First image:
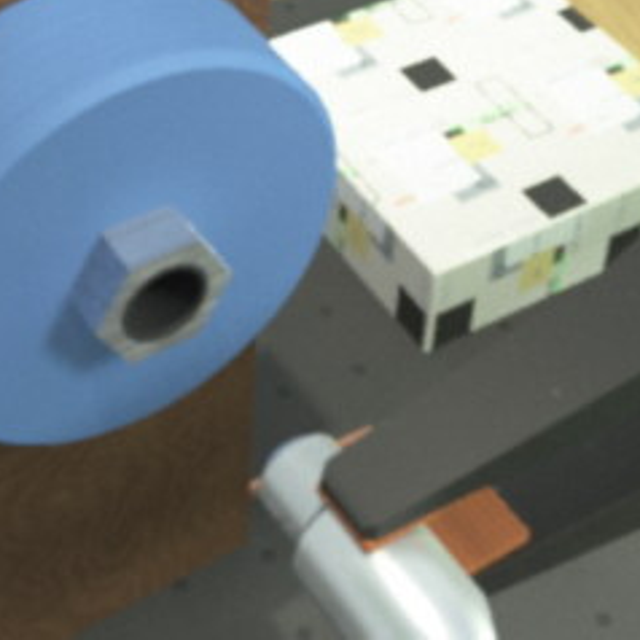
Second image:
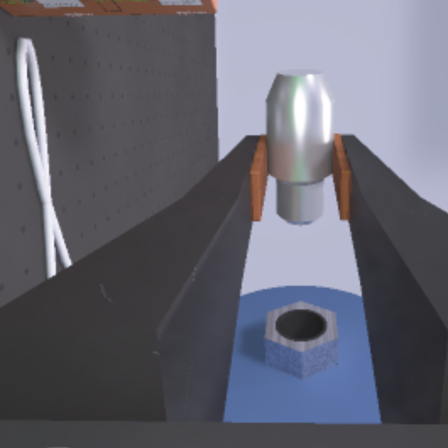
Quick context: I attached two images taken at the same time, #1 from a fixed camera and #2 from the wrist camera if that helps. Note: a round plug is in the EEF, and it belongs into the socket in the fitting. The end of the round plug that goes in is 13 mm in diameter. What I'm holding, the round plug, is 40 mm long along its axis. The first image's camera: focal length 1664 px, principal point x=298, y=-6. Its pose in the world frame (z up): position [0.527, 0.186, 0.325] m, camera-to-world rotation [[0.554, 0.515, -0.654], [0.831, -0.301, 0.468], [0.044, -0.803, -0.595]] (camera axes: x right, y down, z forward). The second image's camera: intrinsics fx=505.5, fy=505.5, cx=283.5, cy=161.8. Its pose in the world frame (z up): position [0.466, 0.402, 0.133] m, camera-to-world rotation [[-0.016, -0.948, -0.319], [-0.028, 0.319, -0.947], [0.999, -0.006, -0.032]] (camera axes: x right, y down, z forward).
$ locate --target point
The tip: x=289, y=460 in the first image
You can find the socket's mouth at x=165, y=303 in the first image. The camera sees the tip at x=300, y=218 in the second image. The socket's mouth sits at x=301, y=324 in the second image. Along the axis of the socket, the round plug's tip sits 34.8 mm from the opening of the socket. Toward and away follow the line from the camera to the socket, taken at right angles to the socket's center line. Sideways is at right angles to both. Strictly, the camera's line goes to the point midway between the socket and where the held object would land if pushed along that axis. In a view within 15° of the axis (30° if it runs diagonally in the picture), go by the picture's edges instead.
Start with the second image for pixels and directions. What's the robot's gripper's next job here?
It's lined up and straight, so guide it straight in.
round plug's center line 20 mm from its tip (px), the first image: x=372, y=565
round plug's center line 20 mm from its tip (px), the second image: x=300, y=148
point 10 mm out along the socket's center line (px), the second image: x=301, y=295
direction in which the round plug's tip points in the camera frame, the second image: [0.01, 0.95, 0.32]
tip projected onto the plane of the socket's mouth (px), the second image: x=300, y=324
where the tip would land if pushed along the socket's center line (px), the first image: x=165, y=303
